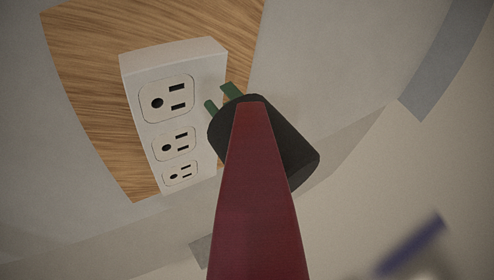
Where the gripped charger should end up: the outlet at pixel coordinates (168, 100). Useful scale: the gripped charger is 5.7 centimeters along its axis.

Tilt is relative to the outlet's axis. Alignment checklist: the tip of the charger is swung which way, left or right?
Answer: left
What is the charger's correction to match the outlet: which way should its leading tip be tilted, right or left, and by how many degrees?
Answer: Right, 2 degrees
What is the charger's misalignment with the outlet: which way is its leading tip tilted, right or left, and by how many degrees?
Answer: Left, 2 degrees
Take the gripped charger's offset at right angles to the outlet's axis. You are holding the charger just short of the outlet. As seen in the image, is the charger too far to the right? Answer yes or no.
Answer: Yes
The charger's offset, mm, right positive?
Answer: 22.0 mm
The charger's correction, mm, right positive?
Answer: -22.0 mm
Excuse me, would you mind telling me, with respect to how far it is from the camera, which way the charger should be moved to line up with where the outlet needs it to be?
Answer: Nearer the camera
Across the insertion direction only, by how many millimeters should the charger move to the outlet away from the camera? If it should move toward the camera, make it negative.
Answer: -7.4 mm
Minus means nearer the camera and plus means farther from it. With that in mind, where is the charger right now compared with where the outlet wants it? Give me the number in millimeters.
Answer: +7.4 mm
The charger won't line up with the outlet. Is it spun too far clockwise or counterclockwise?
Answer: It's spun 14° too far counterclockwise.
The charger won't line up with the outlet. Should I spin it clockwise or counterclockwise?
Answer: Spin it 14° clockwise.
